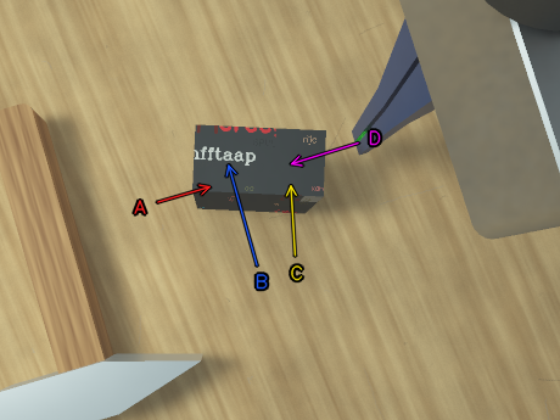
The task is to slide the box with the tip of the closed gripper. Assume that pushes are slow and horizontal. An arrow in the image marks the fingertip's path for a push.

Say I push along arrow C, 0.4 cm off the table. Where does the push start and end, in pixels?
From (295, 255) to (290, 186)

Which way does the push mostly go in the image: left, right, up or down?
up

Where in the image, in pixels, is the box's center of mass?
(255, 173)

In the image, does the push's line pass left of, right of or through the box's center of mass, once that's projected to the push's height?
Right of it

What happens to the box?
It slides, and turns counterclockwise by about 30° (seen from above).
